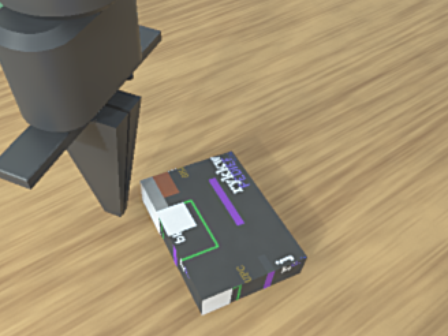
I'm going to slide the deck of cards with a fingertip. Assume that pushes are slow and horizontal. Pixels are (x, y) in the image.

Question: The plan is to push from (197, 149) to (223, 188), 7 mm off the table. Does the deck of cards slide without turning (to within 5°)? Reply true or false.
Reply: false
